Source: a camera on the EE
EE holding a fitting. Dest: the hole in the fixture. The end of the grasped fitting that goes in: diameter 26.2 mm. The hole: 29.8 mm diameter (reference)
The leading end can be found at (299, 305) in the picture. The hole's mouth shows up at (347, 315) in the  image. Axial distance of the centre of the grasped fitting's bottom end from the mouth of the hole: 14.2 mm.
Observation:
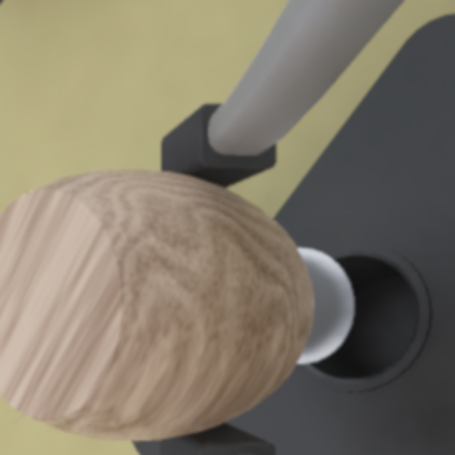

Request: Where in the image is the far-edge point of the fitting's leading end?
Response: (253, 290)

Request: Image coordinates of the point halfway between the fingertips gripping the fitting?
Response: (192, 305)

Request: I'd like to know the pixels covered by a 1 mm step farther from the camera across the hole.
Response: 4.1

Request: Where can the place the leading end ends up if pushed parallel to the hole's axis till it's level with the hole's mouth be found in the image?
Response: (329, 315)

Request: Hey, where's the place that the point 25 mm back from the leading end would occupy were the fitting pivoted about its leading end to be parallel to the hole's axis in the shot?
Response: (237, 285)

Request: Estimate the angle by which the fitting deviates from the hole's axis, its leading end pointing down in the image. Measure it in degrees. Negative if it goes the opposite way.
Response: -9

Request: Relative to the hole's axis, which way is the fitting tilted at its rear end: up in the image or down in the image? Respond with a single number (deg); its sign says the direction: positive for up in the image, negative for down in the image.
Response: -9

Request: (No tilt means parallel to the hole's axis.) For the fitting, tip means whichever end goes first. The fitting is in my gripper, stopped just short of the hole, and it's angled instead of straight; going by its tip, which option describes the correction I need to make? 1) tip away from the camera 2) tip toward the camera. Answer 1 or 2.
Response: 2

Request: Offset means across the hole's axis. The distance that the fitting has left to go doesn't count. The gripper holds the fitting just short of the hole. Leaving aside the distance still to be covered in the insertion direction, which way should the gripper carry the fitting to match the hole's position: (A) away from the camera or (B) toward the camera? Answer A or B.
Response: B
